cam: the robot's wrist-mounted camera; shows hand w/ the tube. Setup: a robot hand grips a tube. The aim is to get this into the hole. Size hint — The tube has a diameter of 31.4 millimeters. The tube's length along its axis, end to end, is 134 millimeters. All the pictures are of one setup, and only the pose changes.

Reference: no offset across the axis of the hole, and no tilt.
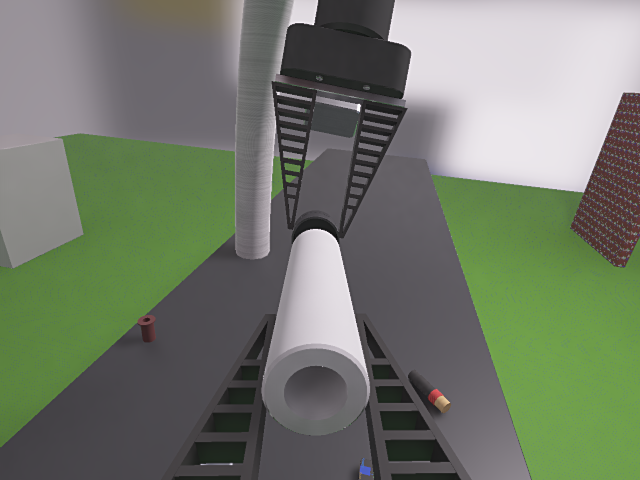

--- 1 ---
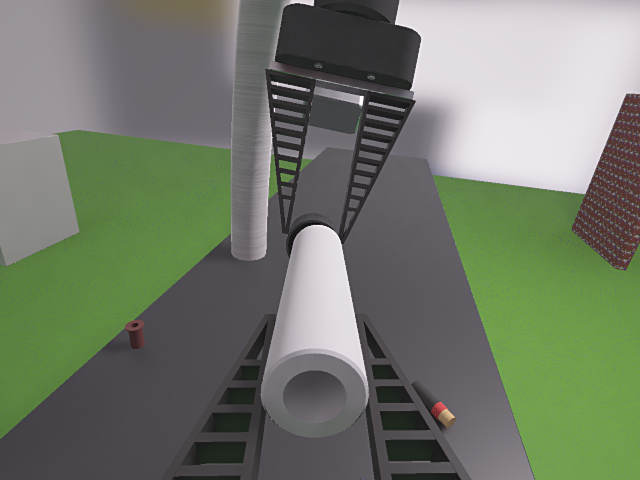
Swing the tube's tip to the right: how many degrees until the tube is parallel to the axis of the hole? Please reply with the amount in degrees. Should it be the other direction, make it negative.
-1

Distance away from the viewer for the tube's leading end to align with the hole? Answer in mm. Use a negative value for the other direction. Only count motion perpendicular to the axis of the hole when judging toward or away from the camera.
-0.4

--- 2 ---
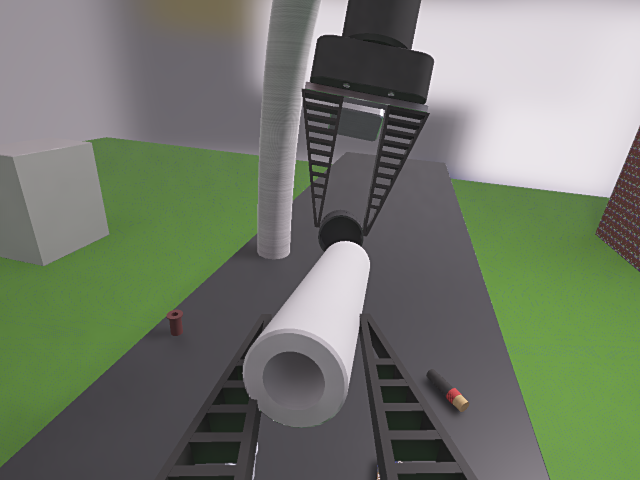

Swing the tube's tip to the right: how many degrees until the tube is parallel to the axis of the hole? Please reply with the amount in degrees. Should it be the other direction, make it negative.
-8

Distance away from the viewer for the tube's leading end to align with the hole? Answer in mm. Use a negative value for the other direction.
-6.2

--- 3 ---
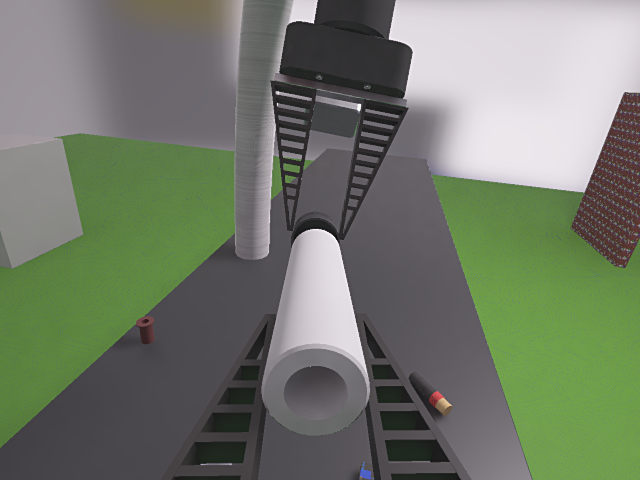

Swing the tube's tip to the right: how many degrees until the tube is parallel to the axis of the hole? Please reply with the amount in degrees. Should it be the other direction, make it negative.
0

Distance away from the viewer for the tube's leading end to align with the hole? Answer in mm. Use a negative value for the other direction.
0.1

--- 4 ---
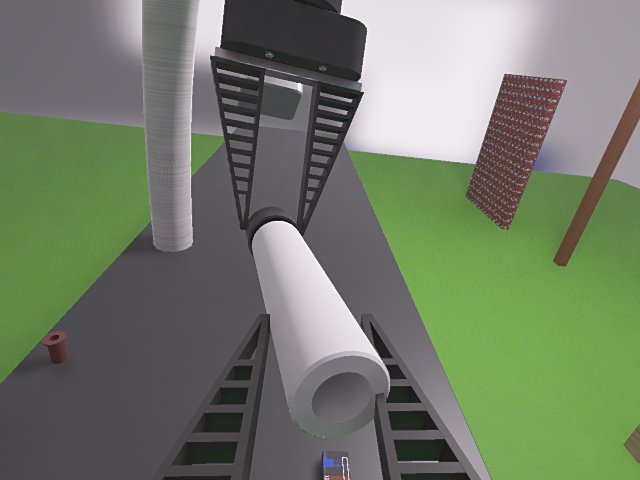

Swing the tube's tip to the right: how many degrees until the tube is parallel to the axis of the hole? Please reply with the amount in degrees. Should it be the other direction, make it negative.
0

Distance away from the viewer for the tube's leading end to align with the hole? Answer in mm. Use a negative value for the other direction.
0.0

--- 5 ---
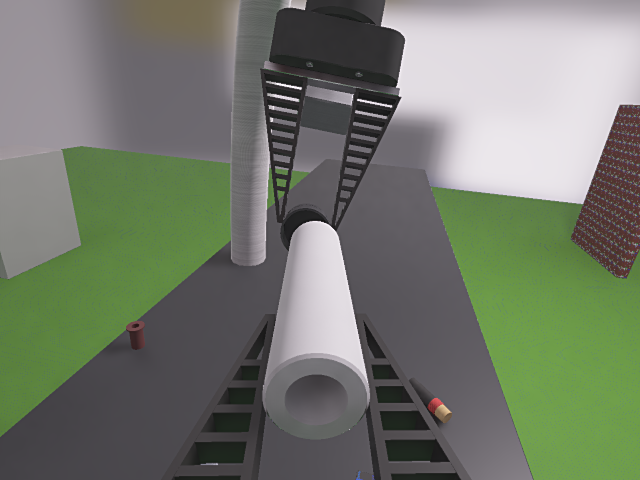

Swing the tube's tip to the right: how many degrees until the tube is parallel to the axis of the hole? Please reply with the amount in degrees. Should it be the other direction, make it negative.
0

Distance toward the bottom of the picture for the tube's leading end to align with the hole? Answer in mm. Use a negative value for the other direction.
-3.4

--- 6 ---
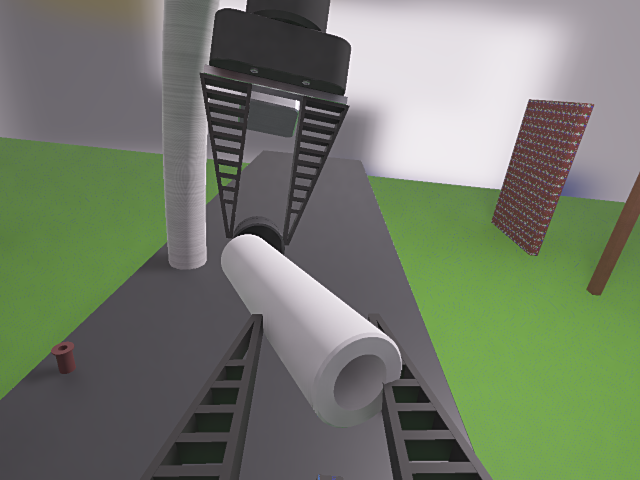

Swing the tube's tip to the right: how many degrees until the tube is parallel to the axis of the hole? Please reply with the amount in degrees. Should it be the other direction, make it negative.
15

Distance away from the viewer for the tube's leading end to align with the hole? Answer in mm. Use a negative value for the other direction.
-2.4

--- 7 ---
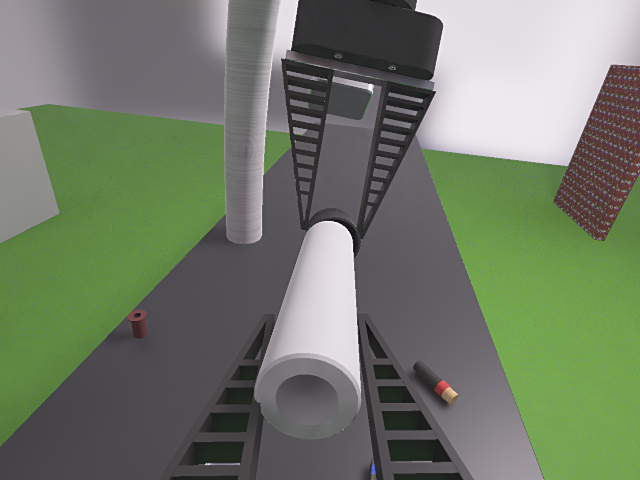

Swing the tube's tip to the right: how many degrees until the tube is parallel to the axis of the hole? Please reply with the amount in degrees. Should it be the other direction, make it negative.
-7

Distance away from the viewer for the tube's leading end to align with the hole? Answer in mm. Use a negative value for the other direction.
1.0
